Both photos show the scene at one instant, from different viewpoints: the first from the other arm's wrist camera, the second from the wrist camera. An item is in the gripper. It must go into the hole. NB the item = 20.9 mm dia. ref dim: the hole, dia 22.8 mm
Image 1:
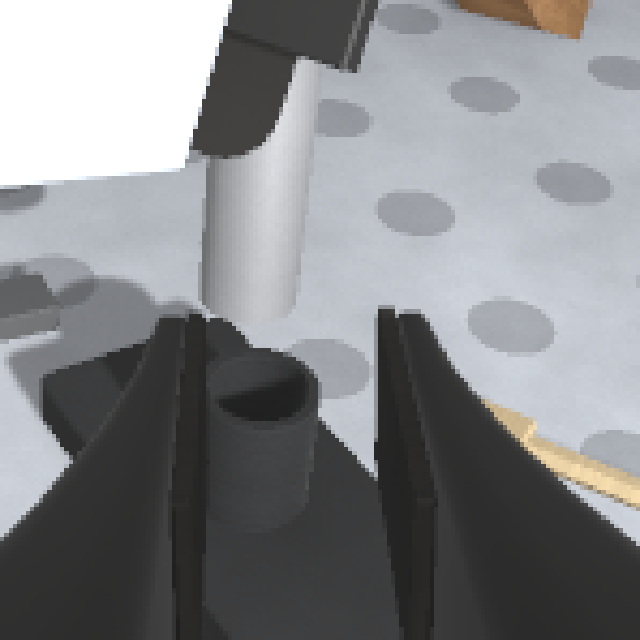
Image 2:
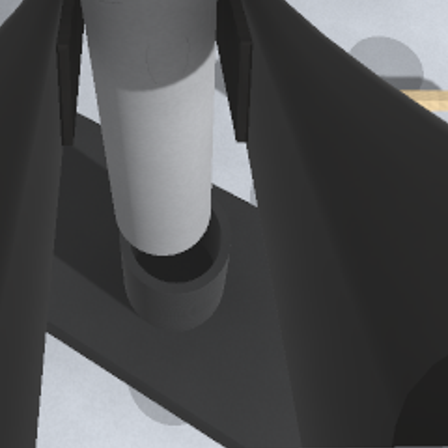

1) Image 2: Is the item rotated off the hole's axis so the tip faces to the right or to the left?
Right
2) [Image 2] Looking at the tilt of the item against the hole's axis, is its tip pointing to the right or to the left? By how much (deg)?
1.6° right
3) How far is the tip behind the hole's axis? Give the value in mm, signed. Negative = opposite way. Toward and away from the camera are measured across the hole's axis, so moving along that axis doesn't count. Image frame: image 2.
-4
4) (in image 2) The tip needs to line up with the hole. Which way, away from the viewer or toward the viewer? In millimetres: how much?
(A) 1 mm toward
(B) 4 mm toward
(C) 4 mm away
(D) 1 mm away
C
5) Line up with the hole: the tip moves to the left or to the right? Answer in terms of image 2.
Right
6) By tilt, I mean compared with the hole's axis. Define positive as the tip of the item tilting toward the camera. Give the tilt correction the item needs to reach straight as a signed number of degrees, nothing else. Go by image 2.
-3.0
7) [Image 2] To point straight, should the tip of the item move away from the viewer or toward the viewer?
away
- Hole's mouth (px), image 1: (259, 387)
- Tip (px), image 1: (247, 295)
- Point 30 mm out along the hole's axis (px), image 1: (270, 281)
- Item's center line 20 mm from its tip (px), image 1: (254, 215)
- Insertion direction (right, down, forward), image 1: [-0.08, 0.80, 0.59]
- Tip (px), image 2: (162, 207)
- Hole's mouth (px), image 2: (175, 234)
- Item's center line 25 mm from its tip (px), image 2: (159, 151)
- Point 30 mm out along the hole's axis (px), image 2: (176, 184)
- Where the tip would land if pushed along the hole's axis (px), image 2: (163, 251)
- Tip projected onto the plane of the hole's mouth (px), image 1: (239, 391)
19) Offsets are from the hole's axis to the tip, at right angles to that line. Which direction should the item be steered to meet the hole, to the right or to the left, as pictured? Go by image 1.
It should be steered to the right.
